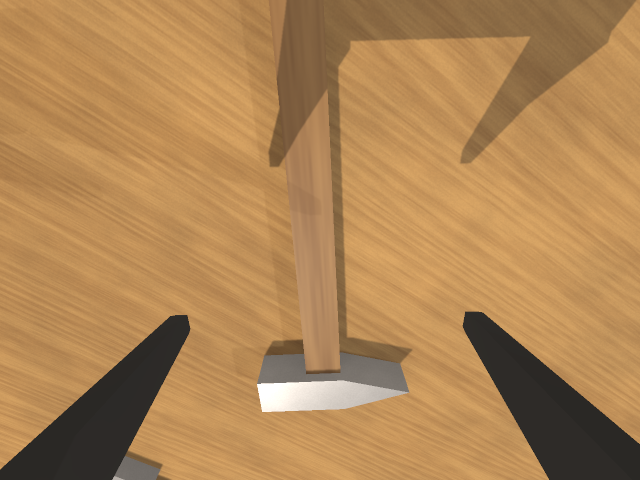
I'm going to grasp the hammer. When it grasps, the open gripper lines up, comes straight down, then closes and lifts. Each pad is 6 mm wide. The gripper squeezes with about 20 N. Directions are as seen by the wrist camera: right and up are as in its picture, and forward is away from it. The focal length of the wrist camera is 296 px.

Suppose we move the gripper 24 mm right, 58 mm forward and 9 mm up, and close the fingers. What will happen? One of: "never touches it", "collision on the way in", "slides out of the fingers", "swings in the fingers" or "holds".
swings in the fingers

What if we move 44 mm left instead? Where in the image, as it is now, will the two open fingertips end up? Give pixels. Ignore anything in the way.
(37, 322) and (310, 318)

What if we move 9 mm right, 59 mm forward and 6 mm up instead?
(260, 275) and (423, 273)

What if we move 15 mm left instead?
(138, 321) and (413, 318)
